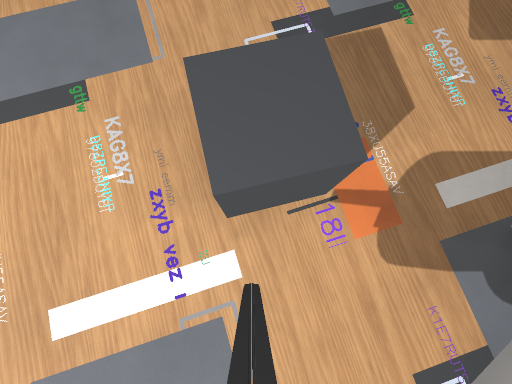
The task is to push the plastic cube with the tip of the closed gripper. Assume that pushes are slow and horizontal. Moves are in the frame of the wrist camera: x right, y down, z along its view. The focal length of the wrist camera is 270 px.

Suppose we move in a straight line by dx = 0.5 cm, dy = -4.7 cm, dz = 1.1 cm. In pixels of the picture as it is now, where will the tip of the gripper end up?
[264, 165]

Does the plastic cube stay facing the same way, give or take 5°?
Yes.
